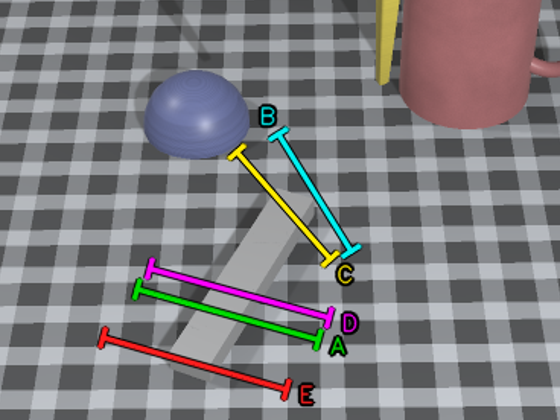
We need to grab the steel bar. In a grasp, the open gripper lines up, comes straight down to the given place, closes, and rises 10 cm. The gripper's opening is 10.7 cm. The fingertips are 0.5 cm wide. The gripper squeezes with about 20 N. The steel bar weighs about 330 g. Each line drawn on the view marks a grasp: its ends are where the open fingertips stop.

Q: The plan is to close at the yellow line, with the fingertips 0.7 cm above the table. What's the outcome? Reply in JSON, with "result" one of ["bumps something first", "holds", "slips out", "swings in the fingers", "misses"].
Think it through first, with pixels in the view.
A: Open fingertips: (236, 152) and (330, 258)
Way in: clear.
The fingers overlap it by 0.7 cm from their tips.
They meet a corner or a slope.
That's too steep for friction to hold.
Answer: {"result": "slips out"}
